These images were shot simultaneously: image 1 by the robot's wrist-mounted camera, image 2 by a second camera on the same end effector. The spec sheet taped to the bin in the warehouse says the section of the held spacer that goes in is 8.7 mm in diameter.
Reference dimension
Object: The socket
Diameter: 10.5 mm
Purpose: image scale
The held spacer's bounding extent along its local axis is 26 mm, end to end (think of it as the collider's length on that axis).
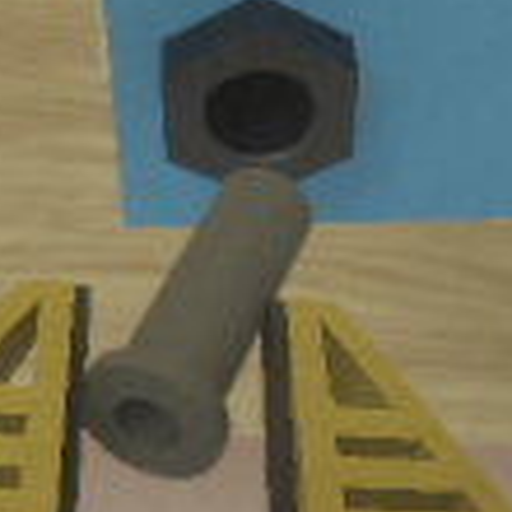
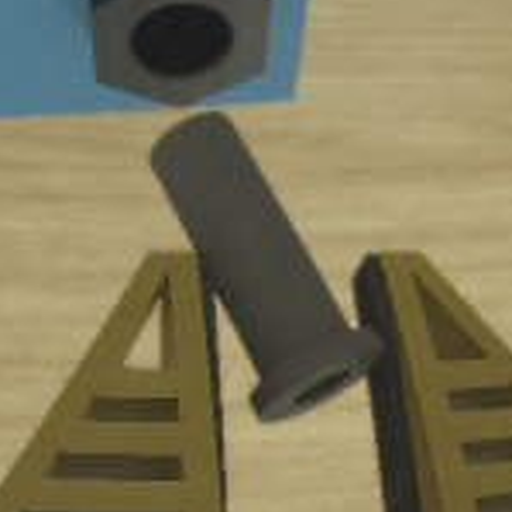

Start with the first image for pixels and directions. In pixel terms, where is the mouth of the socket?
(259, 117)
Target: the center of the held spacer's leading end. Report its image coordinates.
(265, 208)
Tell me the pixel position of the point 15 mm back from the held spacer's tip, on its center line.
(203, 322)
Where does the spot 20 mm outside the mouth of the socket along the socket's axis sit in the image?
(268, 272)
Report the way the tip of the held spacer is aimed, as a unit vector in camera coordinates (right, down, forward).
[0.37, -0.61, 0.70]
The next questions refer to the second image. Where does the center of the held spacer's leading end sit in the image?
(190, 142)
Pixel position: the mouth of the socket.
(181, 43)
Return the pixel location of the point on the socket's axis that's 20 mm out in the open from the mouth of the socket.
(196, 207)
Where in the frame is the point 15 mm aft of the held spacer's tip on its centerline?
(262, 274)
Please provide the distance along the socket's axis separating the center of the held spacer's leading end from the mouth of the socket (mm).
12.6
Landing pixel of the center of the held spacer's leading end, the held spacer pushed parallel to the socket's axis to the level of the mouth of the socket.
(180, 44)
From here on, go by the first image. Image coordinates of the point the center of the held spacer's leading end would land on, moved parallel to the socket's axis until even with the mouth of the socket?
(259, 115)
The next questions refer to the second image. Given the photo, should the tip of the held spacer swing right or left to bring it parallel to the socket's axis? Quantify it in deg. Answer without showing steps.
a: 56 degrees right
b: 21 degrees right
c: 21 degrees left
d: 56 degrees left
b
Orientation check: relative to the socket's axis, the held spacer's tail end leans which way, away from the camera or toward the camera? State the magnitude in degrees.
6 degrees away
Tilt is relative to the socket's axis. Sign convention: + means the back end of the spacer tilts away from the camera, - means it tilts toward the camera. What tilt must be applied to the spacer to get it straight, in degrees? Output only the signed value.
-6
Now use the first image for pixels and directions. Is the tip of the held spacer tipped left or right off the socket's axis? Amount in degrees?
21 degrees right
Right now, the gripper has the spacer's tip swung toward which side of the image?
Right
